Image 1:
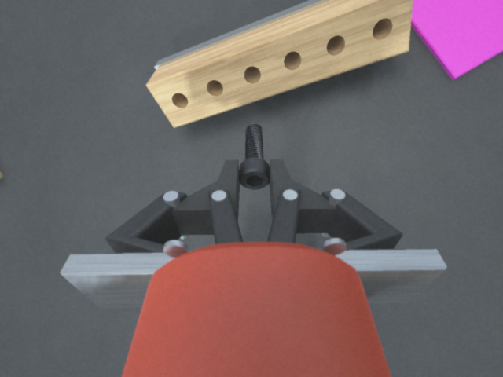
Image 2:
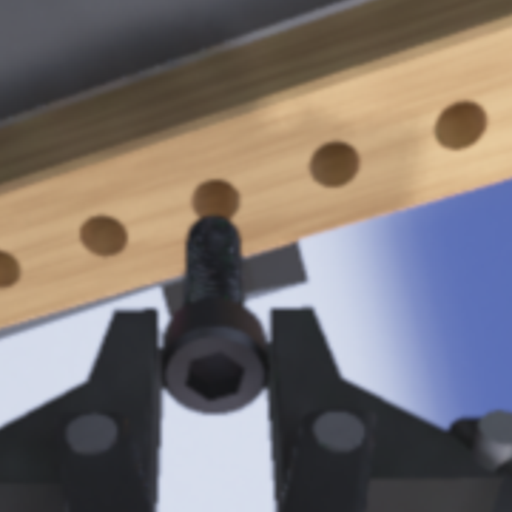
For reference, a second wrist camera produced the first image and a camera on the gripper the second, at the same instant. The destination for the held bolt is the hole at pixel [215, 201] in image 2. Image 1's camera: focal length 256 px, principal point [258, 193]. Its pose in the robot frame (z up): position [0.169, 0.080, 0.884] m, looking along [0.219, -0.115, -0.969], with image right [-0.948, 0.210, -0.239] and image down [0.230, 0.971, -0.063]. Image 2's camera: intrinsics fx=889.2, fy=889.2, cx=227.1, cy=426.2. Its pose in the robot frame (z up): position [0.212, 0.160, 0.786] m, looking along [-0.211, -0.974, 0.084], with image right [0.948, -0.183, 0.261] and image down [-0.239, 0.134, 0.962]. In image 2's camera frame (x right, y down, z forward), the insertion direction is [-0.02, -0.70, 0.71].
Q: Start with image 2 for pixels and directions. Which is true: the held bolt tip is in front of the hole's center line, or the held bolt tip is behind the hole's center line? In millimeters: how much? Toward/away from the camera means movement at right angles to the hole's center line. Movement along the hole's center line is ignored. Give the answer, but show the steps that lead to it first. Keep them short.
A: Image 2: tip at [213, 239], hole at [215, 201]
Image 1: tip at [254, 129], hole at [252, 75]
Let g be the gap along the axis, d the offset away from image 2's camera, and s the offset to the right in image 2
s ≈ -0.5 mm
In image 2 it looks 5.1 mm out along the axis: 0.51 g + 0.86 d = 5.1
In image 1 it looks 23.2 mm out along the axis: 0.36 g - 0.93 d + 0.02 s = 23.2
Solving: g = 31.5 mm, d = -12.8 mm
Answer: in front, 12.8 mm
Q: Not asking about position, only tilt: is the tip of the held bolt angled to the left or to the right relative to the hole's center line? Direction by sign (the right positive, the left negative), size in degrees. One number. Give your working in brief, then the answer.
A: Tip at [213, 239]
30 mm back along its center line: [214, 365]
If it were straight, that would be at [215, 382]
The difference has a component of 0.4 px to the left
At about 8.72 px/mm, that's 0.4 / 8.72 = 0.0 mm
Its rear end leans asin(0.0 / 30) = 0° that way
Answer: 0
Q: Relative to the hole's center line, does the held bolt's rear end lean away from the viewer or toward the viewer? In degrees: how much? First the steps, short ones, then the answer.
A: Tip at [213, 239]
30 mm back along its center line: [214, 365]
If it were straight, that would be at [215, 382]
The difference has a component of 17.2 px toward the viewer
At about 6.56 px/mm, that's 17.2 / 6.56 = 2.6 mm
Its rear end leans asin(2.6 / 30) = 5° that way, so its tip points away from the viewer
Answer: toward, 5 degrees
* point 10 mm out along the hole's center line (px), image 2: [216, 233]
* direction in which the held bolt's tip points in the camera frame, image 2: [-0.02, -0.64, 0.77]
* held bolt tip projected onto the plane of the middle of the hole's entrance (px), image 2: [211, 133]
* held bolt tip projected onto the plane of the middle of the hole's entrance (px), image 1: [253, 98]
